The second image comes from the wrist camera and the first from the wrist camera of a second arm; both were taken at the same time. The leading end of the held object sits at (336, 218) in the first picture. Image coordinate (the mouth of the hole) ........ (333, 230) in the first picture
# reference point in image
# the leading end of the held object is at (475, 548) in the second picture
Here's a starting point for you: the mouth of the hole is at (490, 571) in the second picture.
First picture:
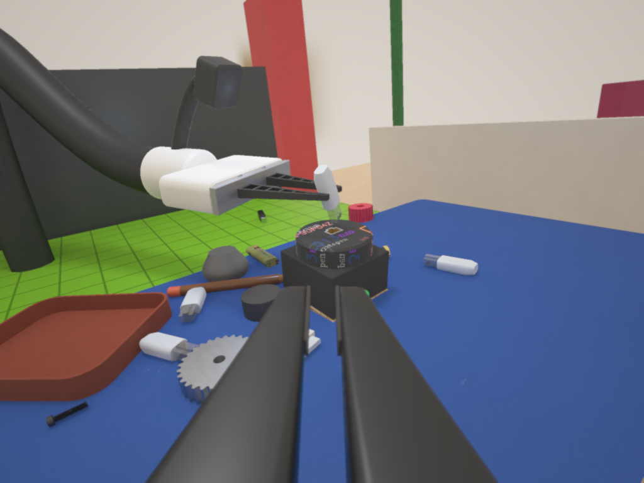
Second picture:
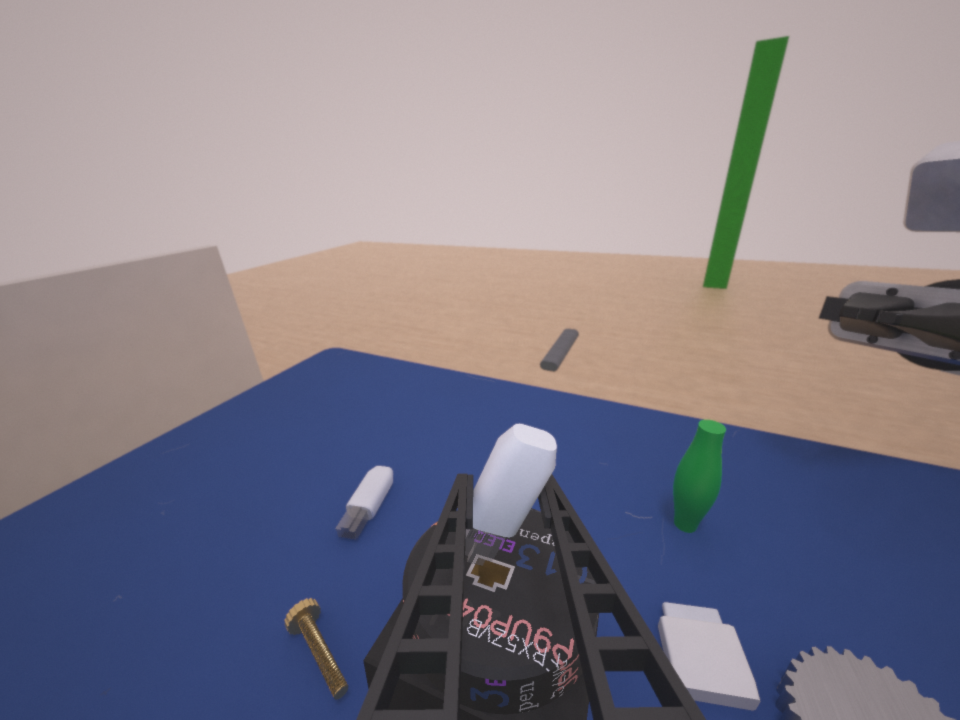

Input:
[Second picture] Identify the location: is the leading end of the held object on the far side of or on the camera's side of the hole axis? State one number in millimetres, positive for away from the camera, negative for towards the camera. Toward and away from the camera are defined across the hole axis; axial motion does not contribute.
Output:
0.3

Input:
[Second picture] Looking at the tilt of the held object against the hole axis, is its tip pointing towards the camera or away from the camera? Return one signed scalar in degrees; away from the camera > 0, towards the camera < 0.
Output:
6.2
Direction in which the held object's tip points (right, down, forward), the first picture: [0.27, 0.73, 0.63]
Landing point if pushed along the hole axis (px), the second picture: (475, 570)
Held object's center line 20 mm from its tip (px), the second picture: (496, 508)
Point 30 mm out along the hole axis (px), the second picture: (490, 500)
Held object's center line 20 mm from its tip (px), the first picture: (330, 199)

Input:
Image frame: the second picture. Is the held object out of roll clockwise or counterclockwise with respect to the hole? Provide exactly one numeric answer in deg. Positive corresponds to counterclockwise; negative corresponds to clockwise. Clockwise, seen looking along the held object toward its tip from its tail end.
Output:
22.3

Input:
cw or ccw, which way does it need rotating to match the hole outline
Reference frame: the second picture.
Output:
cw
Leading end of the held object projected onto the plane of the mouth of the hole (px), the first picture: (336, 228)
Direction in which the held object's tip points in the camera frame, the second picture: [-0.34, 0.84, 0.43]

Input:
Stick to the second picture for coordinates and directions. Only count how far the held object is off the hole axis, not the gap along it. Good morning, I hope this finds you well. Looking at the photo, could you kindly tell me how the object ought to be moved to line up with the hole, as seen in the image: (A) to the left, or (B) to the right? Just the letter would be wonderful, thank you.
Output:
B

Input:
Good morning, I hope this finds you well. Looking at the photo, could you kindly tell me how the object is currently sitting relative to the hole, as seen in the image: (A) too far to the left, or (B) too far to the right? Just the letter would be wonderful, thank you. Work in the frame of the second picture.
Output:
A

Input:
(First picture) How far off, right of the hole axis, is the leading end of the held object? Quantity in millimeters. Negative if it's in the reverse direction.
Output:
2.5

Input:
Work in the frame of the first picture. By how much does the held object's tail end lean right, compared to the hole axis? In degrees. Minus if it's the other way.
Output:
-13.8

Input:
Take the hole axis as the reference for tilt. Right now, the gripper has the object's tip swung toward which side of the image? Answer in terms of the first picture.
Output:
Right
